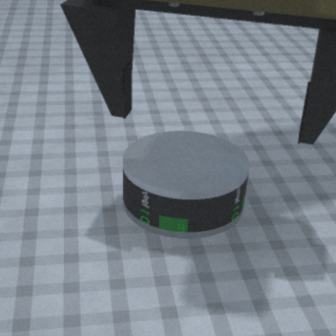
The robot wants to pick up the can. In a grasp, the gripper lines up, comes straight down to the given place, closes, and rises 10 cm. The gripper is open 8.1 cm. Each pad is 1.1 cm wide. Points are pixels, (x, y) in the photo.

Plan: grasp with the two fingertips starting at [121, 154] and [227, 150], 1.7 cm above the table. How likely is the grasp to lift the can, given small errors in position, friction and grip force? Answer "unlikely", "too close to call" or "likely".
unlikely
